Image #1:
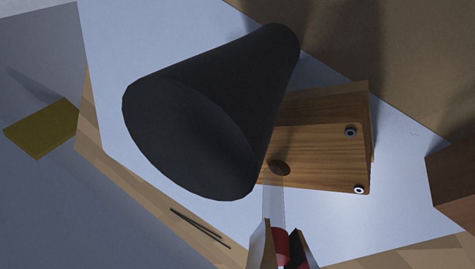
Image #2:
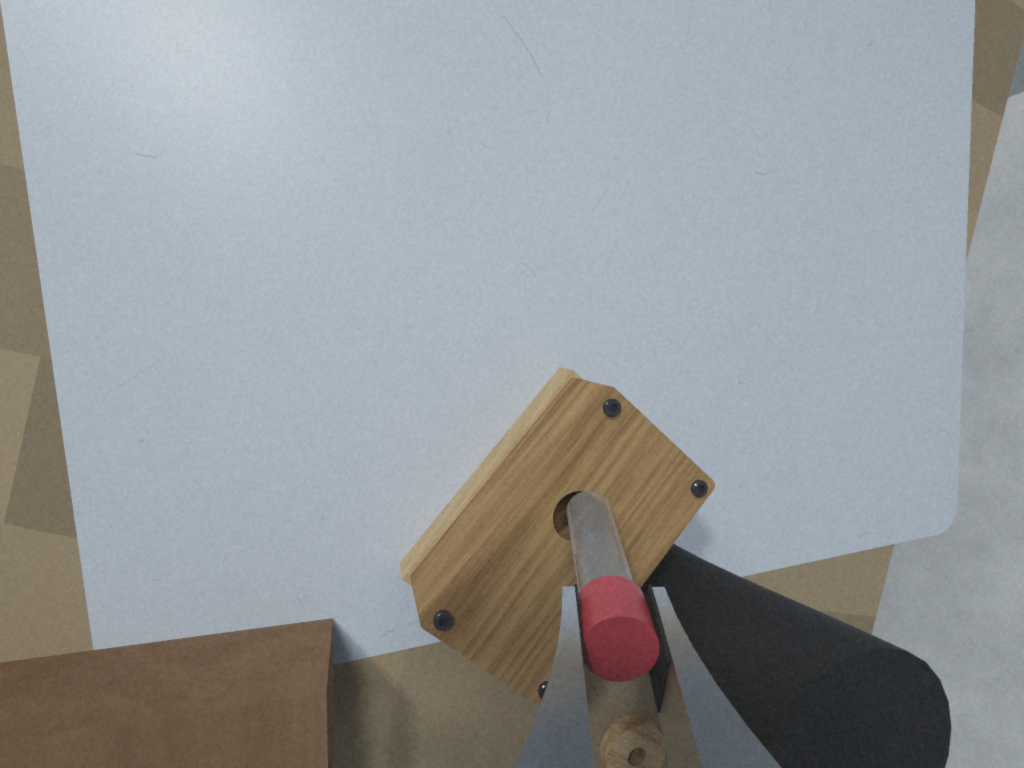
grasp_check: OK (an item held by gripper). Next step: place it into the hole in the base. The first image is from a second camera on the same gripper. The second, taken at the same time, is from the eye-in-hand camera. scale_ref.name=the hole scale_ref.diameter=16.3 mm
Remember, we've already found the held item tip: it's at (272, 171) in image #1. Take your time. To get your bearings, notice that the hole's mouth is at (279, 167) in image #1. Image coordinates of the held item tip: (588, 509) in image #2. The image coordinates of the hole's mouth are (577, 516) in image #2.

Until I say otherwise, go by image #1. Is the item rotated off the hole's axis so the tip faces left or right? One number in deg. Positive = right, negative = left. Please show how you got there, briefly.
Tip at (272, 171)
30 mm back along its center line: (273, 209)
If it were straight, that would be at (256, 206)
The difference has a component of 16.3 px right
At about 1.69 px/mm, that's 16.3 / 1.69 = 9.6 mm
Its back end leans asin(9.6 / 30) = 19° that way, so its tip points left
Answer: -19
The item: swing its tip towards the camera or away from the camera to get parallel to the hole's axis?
towards
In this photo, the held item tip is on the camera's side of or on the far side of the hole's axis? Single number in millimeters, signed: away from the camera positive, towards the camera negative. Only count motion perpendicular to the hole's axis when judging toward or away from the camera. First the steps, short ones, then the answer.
Image #1: tip at (272, 171), hole at (279, 167)
Image #2: tip at (588, 509), hole at (577, 516)
Let g be the gap along the axis, d the offset away from image #1's camera, and s the offset to the right in image #1
s ≈ -3.1 mm
In image #1 it looks 4.2 mm out along the axis: 0.76 g + 0.65 d + 0.01 s = 4.2
In image #2 it looks 1.2 mm out along the axis: 0.49 g - 0.75 d - 0.45 s = 1.2
Solving: g = 3.4 mm, d = 2.5 mm
Answer: +2.5
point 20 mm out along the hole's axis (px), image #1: (269, 189)
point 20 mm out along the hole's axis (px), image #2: (604, 540)
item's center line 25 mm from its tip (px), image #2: (598, 555)
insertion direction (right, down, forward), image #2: [-0.28, -0.09, 0.95]
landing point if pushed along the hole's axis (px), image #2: (583, 505)
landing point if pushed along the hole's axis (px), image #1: (274, 168)
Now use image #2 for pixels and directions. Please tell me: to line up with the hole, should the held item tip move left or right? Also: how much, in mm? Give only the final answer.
2.2 mm left
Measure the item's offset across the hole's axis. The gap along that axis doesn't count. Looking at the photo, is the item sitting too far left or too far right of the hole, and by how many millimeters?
Too far right, 2.2 mm
